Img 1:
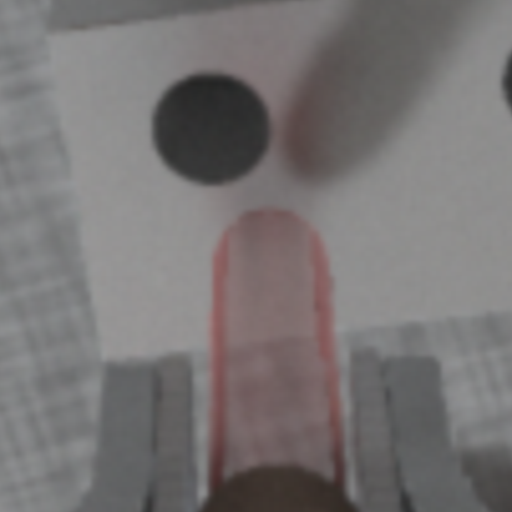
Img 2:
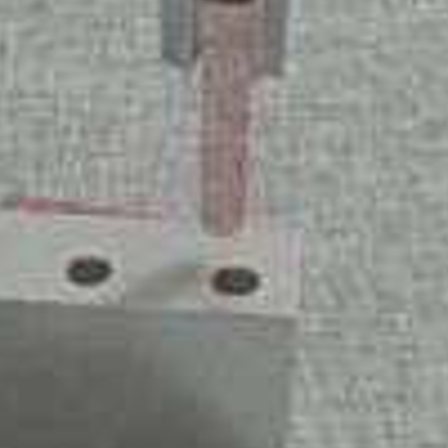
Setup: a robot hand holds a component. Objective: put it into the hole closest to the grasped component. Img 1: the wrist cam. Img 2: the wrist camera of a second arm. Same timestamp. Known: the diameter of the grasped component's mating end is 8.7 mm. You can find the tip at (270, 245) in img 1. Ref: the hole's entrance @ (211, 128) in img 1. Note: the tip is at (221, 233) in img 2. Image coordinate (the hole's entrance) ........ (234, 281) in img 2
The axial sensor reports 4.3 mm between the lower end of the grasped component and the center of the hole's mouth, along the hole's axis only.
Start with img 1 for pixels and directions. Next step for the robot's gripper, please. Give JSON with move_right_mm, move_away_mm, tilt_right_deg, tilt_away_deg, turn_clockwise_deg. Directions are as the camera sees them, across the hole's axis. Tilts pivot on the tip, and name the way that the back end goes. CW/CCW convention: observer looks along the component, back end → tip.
{"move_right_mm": -4.3, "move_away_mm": -8.0, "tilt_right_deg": 0, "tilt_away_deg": 0, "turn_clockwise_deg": 0}
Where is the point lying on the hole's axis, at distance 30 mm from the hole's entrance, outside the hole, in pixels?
(210, 270)
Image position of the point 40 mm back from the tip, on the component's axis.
(277, 474)
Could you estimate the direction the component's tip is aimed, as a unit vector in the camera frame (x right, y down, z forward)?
[0.09, -0.22, 0.97]
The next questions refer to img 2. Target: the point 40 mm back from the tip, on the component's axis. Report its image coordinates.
(228, 41)
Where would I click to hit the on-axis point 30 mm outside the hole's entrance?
(240, 141)
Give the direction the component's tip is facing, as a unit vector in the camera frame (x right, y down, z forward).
[0.02, 0.79, 0.61]
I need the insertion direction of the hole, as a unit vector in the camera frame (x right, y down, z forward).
[0.03, 0.79, 0.61]
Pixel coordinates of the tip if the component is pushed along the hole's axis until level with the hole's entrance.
(220, 252)
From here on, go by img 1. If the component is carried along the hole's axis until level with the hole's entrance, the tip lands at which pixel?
(269, 226)
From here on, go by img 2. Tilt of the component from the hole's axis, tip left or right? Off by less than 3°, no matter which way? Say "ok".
ok
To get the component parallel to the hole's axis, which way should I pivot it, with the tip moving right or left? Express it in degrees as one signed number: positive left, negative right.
0
